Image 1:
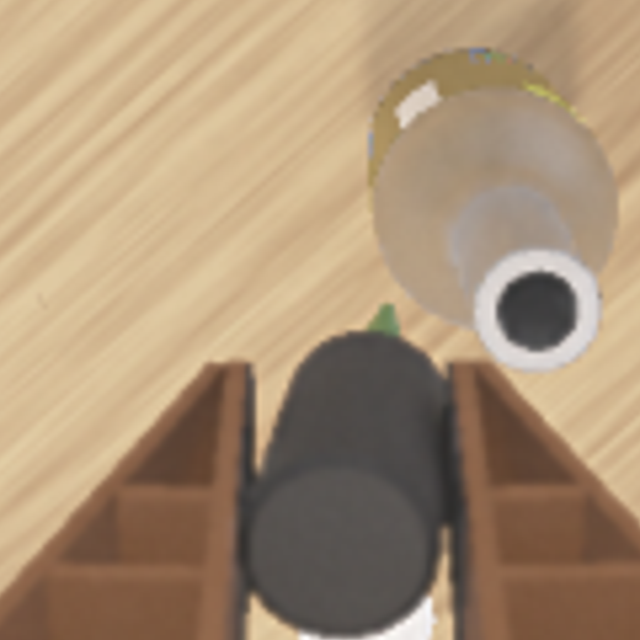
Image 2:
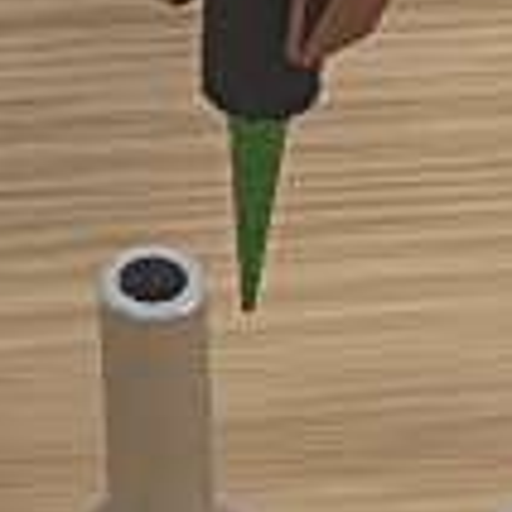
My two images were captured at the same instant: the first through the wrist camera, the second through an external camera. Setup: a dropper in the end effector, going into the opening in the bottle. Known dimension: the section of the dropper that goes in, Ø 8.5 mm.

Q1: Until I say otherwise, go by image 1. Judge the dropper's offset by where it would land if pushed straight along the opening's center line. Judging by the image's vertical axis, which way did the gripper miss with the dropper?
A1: Up
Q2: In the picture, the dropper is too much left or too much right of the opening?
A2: Too much left
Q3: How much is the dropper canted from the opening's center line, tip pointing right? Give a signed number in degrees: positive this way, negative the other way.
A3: 4
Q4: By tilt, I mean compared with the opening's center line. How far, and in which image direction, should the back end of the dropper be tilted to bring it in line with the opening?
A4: 4° to the right
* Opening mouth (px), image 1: (537, 311)
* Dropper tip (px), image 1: (387, 310)
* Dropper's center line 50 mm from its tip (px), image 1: (359, 447)
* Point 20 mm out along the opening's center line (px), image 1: (556, 357)
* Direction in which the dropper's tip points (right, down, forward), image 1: [0.07, 0.01, 1.00]
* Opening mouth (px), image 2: (152, 279)
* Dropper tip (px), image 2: (248, 308)
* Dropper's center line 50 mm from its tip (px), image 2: (264, 11)
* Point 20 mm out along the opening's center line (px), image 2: (148, 162)
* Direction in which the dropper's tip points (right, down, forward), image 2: [0.04, 0.82, 0.57]
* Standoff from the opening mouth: 5 mm
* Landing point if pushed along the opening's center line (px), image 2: (248, 338)
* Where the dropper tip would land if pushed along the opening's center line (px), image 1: (386, 299)
